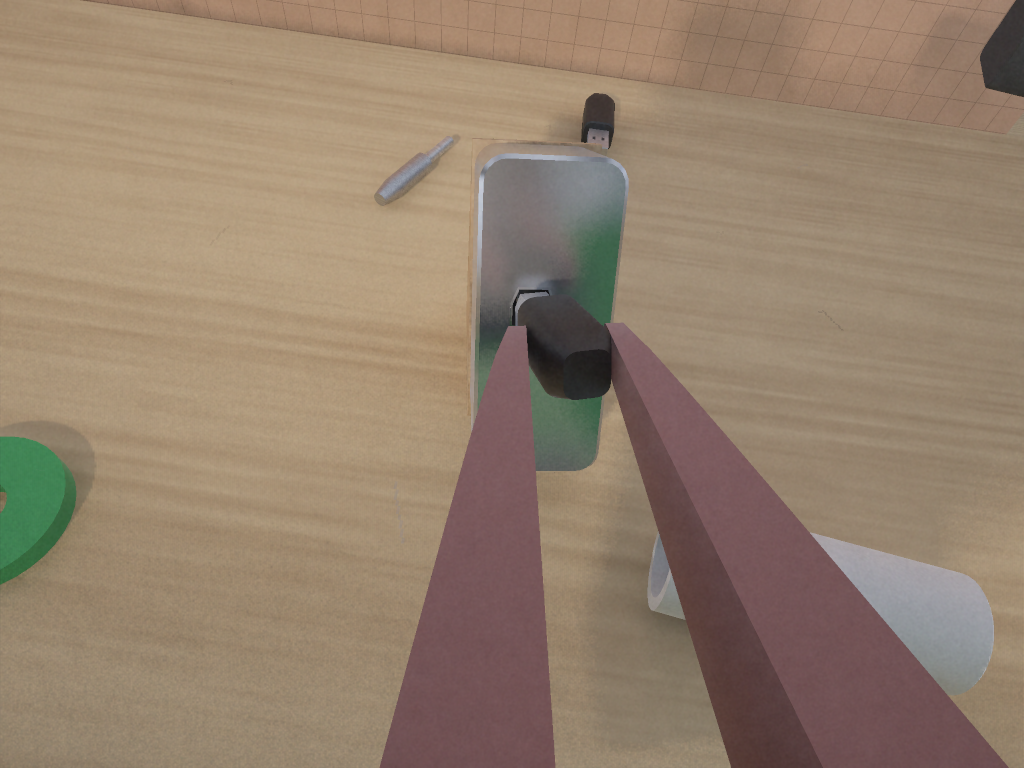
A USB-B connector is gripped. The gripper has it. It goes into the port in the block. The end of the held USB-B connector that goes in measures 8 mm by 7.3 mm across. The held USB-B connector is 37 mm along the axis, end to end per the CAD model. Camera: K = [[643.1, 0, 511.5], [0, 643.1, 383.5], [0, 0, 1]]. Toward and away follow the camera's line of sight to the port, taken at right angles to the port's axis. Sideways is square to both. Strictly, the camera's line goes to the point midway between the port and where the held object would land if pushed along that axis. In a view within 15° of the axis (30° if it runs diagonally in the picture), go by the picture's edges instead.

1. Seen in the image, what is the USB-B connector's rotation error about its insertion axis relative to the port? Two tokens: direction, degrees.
anticlockwise 4.5
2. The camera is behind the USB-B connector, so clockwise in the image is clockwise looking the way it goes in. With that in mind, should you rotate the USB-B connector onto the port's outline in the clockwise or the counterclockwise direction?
Rotate it in the clockwise direction.
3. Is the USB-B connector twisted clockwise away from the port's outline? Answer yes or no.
No
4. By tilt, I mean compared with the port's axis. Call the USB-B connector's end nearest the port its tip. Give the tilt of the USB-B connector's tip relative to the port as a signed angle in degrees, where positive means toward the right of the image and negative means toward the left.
-7.2°
